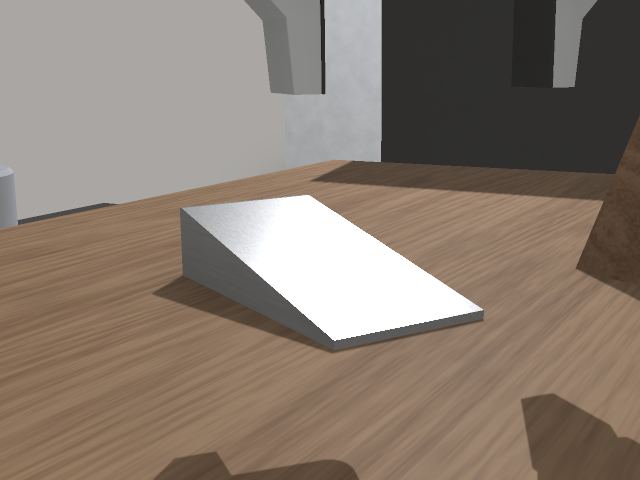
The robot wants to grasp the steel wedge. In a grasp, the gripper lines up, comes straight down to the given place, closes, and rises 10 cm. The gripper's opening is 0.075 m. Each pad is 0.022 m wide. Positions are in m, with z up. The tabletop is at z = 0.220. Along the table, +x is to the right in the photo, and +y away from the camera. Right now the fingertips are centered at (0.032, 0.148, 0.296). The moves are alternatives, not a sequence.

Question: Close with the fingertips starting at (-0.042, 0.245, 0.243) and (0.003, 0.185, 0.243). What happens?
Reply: It slips out of the fingers as they lift.

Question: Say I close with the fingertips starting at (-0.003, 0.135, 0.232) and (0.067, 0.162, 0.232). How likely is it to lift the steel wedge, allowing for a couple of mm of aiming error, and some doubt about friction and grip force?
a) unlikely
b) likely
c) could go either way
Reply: a

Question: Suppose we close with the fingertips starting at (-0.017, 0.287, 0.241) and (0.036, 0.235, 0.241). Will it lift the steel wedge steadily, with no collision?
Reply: No.

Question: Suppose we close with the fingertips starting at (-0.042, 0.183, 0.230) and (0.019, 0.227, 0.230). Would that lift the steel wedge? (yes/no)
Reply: yes

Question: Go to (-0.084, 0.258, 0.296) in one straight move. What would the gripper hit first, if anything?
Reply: Nothing
